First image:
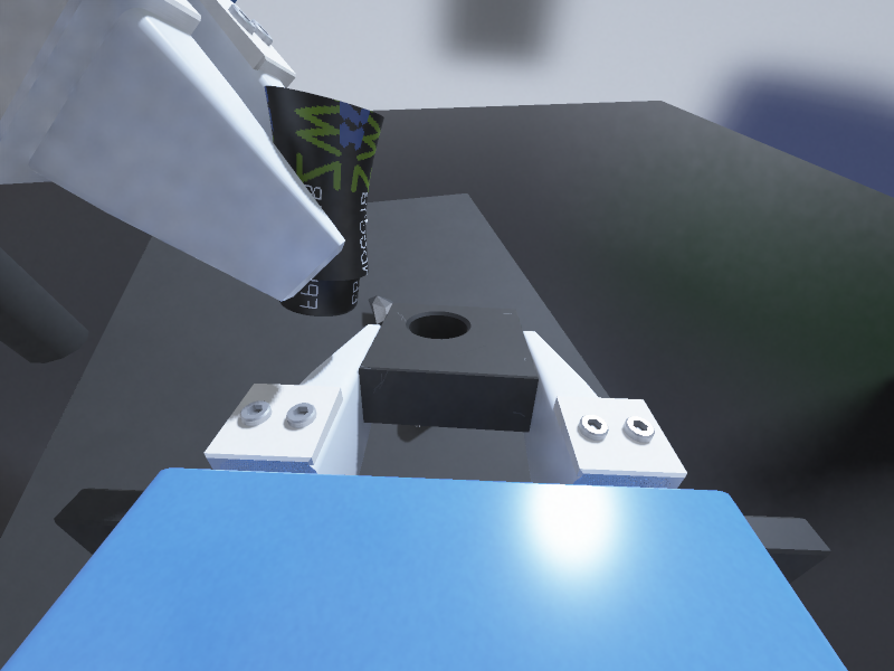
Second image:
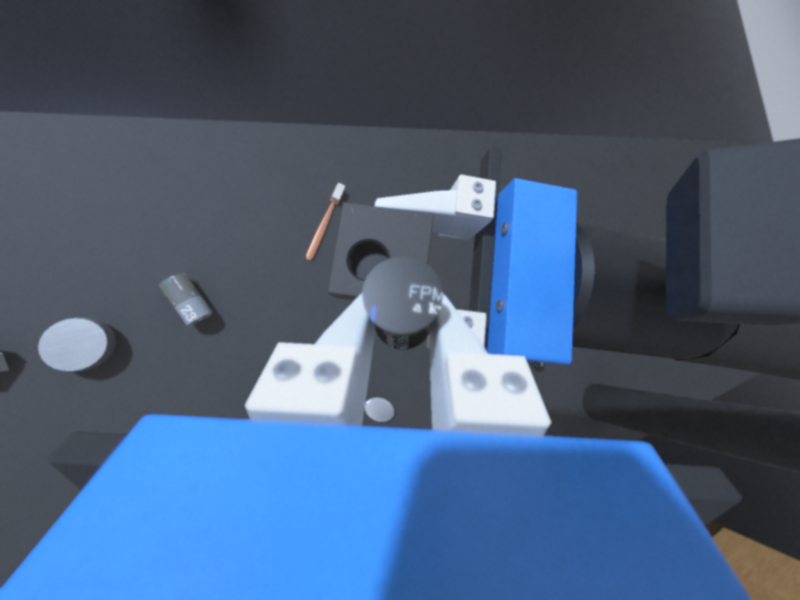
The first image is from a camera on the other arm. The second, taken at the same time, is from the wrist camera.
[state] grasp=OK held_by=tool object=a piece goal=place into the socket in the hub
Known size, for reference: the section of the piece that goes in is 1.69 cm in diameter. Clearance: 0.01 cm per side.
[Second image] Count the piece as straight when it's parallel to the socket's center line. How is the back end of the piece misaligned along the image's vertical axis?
Tilted up
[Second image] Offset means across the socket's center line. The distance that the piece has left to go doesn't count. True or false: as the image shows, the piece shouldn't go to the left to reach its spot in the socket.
False
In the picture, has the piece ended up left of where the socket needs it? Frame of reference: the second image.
No
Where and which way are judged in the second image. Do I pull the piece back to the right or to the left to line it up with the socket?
left
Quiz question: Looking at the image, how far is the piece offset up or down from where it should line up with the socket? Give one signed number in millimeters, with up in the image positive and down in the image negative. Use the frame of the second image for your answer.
-28.6 mm
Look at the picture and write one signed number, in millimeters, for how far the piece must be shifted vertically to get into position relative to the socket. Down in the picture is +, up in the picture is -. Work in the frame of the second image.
-28.6 mm
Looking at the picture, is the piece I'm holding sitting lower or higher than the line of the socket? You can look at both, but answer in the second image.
lower
